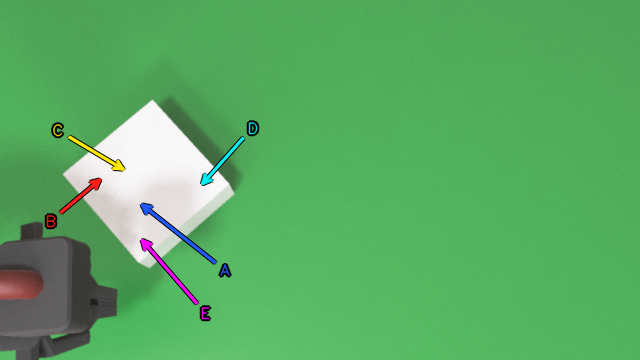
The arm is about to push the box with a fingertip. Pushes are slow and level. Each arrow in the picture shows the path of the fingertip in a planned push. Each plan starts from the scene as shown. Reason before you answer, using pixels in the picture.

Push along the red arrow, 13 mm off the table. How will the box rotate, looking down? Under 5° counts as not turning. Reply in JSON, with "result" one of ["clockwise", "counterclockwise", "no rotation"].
Center of mass: (150, 184)
Path: (61, 212) to (99, 180)
Looking along the push, its line passes 30 mm left of the center of mass.
Pushing on the left turns it clockwise.
Answer: {"result": "clockwise"}

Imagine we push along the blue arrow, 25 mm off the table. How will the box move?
Center of mass: (150, 184)
Path: (214, 262) to (142, 205)
Looking along the push, its line passes 16 mm left of the center of mass.
Pushing on the left turns it clockwise.
Answer: It slides, and turns clockwise by about 25° (seen from above).
